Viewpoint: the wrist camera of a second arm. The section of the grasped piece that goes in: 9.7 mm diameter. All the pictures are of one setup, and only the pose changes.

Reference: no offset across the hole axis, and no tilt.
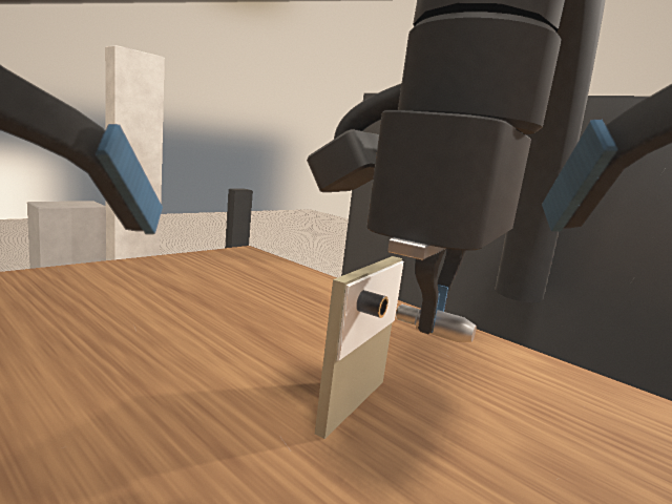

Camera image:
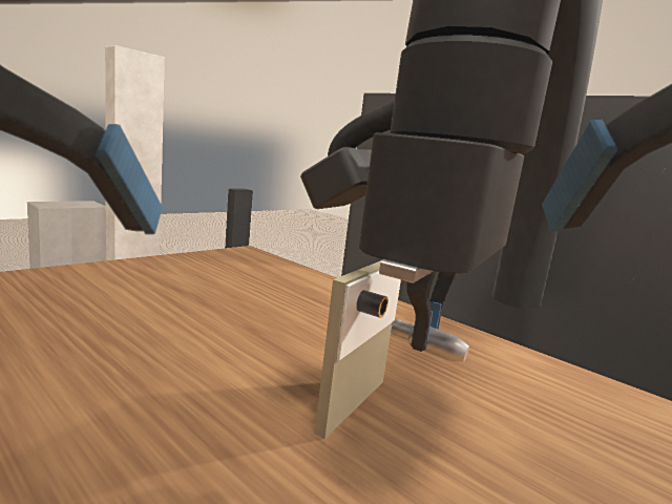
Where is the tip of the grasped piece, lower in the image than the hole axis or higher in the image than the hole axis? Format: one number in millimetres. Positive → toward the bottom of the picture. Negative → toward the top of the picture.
9.1
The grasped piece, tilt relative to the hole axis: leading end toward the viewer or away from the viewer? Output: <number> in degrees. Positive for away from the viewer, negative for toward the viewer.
-1.1

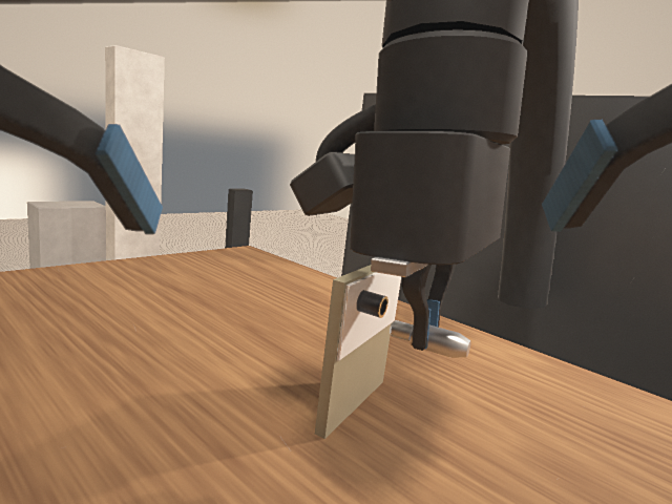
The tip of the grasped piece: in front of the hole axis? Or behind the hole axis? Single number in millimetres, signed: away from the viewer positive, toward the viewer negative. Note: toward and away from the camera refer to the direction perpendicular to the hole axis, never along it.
-1.9
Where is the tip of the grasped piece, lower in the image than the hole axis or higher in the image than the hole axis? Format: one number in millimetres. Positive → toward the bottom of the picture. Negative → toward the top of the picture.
10.2
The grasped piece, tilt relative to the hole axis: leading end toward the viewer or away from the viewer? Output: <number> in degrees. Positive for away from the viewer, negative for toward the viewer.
-1.1

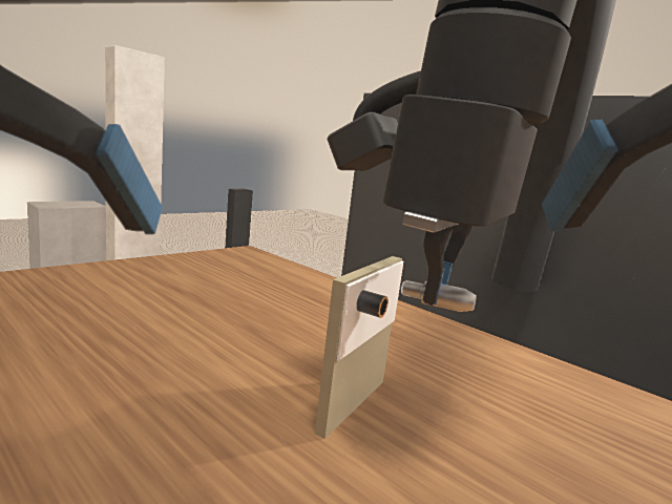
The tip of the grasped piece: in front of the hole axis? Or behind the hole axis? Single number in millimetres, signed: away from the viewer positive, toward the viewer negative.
17.7
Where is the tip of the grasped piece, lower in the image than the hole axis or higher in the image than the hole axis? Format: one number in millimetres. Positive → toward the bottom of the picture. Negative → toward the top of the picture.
-15.0
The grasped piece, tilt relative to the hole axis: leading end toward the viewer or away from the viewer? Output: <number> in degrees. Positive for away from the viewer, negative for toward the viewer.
-3.7
